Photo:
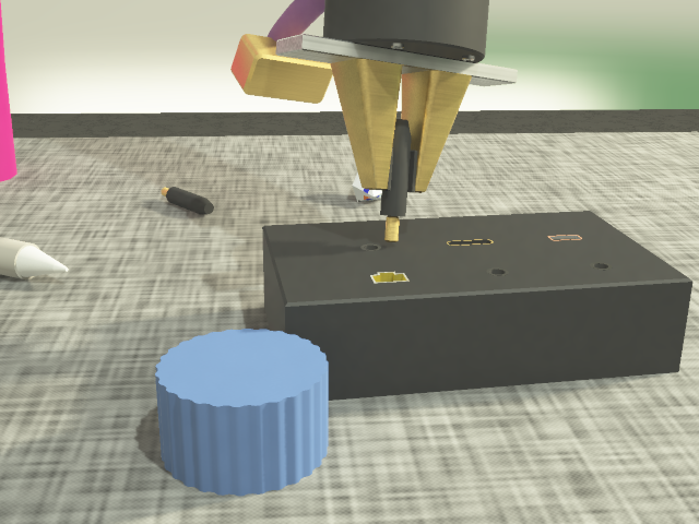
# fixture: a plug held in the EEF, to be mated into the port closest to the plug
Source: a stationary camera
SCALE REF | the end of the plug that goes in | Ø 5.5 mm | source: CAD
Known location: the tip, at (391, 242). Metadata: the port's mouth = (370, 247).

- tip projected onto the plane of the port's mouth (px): (390, 247)
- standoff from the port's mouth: 2.1 mm
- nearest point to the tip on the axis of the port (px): (371, 242)
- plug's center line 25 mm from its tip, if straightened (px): (392, 183)
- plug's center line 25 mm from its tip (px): (395, 181)
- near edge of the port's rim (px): (370, 249)
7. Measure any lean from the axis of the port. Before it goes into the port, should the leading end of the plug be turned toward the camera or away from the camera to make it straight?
away
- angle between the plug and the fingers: 0 degrees
